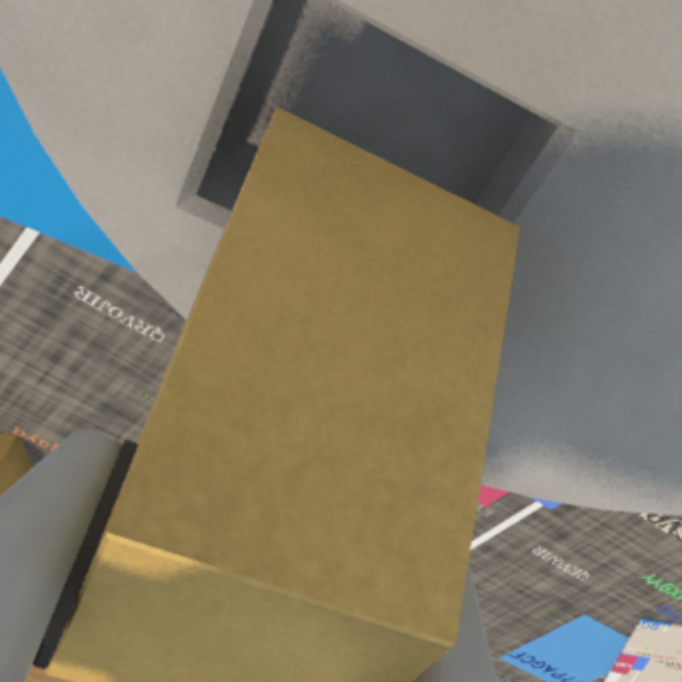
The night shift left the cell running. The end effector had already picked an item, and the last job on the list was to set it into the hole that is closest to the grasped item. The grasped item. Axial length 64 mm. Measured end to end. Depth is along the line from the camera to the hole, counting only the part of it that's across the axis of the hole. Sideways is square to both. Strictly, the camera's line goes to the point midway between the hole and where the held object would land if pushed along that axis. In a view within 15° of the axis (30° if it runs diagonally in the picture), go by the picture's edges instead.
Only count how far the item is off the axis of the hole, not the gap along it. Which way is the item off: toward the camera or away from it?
Away from the camera, 7 mm.

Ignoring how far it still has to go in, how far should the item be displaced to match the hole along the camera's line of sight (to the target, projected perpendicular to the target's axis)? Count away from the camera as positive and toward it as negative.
-7 mm

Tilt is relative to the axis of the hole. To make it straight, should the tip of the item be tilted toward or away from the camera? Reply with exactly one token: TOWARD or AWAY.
AWAY

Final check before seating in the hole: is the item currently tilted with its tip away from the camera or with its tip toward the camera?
It is tilted with its tip 2° toward the camera.

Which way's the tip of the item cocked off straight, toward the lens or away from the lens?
Toward
